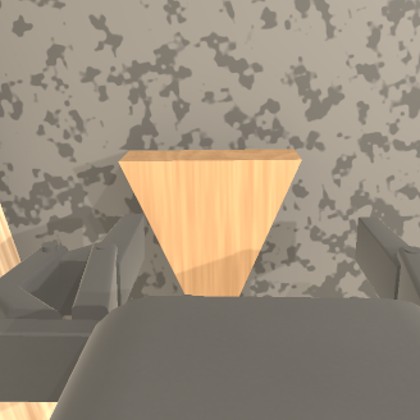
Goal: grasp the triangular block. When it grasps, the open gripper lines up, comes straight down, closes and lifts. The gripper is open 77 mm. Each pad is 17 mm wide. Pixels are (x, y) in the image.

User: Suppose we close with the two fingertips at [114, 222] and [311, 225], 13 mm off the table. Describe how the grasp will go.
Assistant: It's held firmly, and lifts cleanly.
